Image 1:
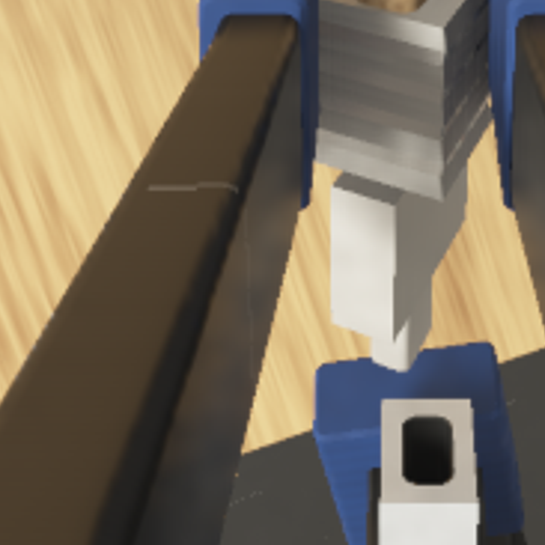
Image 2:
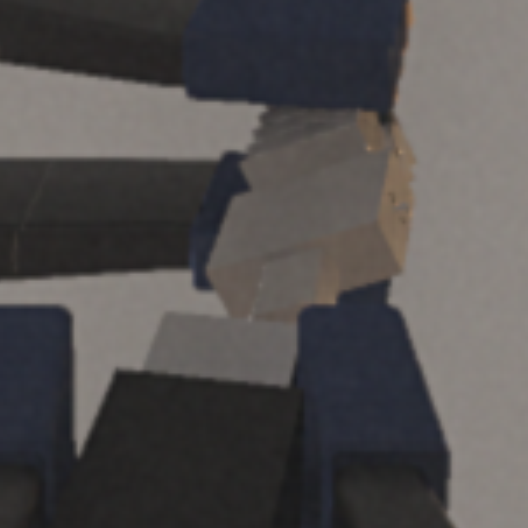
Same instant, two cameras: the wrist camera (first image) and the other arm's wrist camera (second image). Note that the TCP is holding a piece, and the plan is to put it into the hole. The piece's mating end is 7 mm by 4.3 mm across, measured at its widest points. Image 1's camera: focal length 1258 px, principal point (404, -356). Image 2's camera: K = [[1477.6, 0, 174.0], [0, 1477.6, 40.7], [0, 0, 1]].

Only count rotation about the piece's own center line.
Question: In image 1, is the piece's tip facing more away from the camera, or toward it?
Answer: away
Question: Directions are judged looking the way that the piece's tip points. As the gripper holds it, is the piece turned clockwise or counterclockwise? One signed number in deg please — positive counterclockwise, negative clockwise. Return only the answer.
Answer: -24
